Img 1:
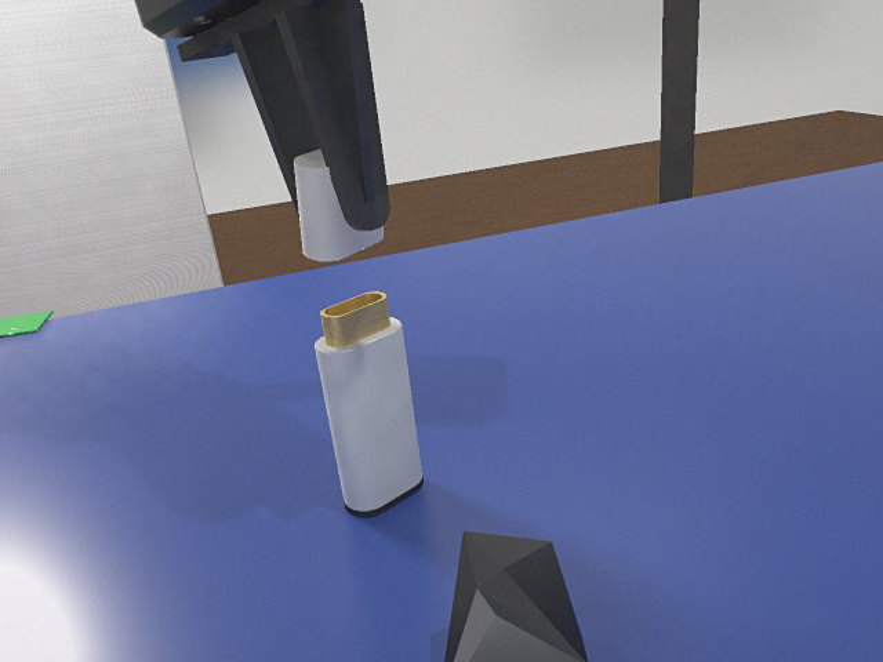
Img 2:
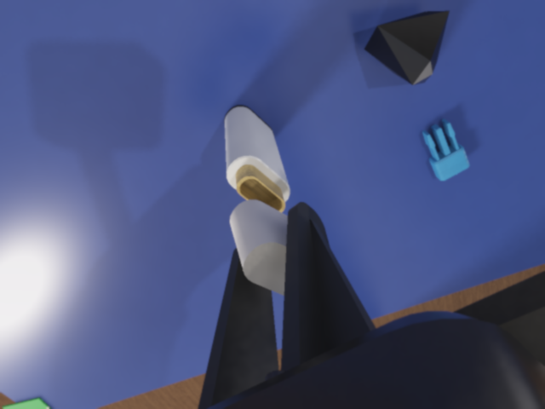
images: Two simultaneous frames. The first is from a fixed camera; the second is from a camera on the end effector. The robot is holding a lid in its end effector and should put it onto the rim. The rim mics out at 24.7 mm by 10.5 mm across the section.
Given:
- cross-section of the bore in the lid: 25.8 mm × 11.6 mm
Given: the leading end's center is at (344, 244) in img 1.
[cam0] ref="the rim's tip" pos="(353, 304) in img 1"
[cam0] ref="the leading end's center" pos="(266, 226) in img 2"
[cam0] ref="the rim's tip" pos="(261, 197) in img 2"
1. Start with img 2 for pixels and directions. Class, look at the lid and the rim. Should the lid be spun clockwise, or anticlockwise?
clockwise
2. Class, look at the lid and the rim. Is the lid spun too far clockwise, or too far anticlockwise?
anticlockwise
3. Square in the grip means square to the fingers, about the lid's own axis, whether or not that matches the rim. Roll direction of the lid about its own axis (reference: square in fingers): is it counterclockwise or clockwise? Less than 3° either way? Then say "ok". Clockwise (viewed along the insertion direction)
counterclockwise
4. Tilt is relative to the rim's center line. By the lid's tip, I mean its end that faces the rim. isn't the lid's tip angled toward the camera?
no
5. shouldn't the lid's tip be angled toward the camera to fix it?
yes
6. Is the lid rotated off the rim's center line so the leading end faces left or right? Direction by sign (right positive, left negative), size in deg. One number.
-7
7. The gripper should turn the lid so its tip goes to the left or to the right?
So the tip goes to the right.
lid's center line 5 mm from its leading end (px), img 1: (343, 230)
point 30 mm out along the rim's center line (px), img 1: (339, 217)
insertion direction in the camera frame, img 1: [0.10, 0.91, 0.41]
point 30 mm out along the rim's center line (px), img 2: (269, 241)
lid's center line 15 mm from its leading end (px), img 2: (275, 247)
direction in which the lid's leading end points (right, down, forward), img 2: [-0.23, -0.44, 0.87]
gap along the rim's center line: 21 mm
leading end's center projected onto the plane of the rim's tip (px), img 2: (261, 197)
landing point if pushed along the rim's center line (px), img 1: (354, 304)
